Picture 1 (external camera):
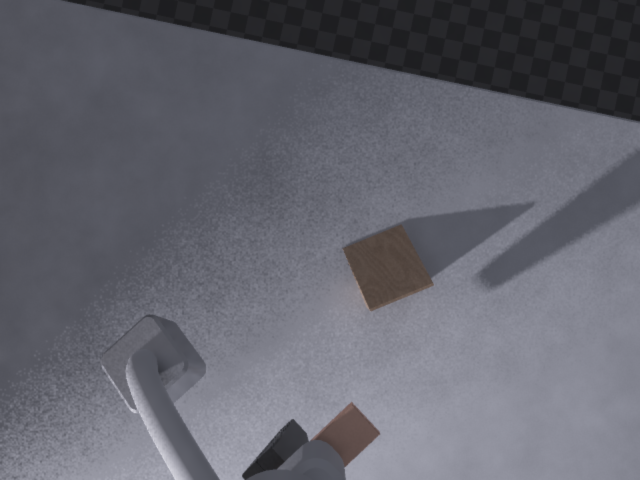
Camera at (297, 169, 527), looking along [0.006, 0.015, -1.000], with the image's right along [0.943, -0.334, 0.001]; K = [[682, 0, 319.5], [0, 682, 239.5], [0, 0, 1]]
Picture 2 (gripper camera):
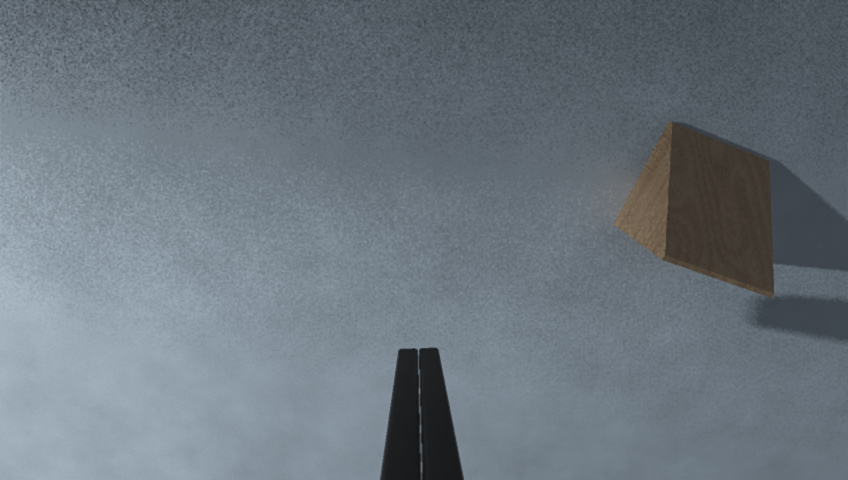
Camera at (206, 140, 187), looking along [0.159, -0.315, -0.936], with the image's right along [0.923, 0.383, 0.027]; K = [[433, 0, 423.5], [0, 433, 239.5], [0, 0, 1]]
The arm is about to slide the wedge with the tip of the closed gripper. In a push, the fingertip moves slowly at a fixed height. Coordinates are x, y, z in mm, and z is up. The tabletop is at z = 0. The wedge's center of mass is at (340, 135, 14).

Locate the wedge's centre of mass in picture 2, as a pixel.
(698, 216)
